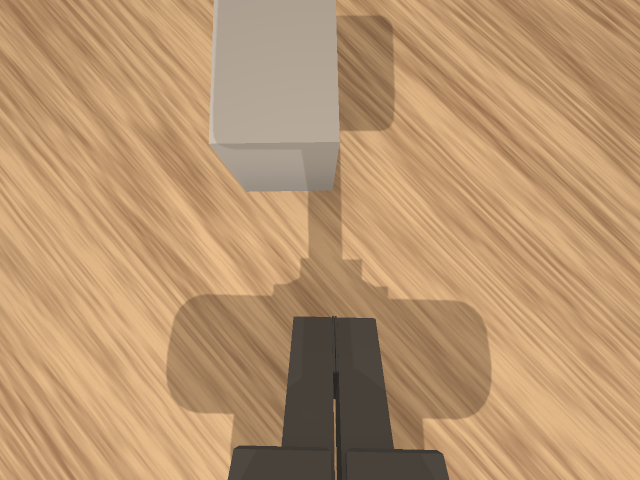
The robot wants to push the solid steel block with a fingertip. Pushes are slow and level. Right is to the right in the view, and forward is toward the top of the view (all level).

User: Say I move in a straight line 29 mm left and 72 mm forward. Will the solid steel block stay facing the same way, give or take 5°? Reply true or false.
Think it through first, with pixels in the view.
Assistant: The push goes from (333, 331) to (257, 141).
In the view, it goes mostly up.
The center of mass is at (283, 111). Projected to the push's height, it's at (282, 105).
The push's line passes left of the center of mass.
Pushing up, left of the center of mass, turns it clockwise.
Answer: false

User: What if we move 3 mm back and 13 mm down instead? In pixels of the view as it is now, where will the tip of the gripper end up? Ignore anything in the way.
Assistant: (331, 335)

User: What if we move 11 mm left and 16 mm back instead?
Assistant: (302, 377)

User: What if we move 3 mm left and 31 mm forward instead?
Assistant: (325, 244)
